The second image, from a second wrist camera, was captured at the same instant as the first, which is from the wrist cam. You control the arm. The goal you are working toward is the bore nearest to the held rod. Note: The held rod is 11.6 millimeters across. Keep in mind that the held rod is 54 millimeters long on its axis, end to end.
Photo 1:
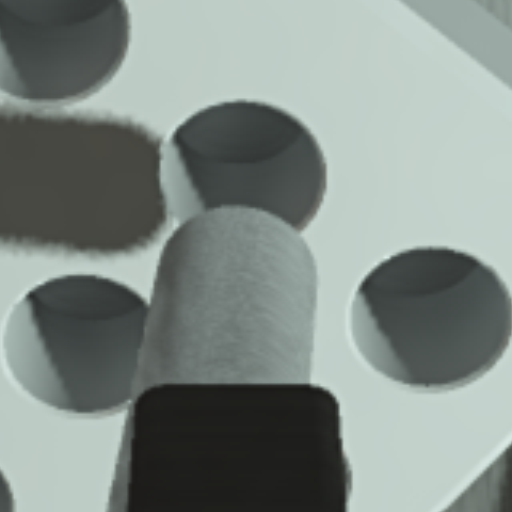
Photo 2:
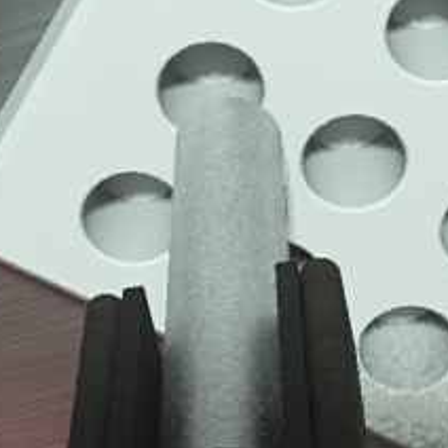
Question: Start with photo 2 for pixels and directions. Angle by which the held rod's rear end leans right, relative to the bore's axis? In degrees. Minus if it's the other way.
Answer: 0
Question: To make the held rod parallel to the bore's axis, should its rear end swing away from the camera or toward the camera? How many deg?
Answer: 4° toward
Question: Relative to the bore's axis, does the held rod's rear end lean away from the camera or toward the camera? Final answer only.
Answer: away
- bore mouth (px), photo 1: (240, 177)
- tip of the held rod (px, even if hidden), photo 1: (237, 273)
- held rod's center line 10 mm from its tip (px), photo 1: (228, 342)
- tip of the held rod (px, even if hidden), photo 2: (228, 138)
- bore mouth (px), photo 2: (210, 93)
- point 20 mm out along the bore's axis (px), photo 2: (209, 179)
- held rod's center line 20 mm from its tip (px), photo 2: (228, 248)
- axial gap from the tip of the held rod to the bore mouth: 0.0114 m
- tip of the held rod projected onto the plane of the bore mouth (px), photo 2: (228, 91)
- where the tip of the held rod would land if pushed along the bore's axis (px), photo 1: (237, 201)
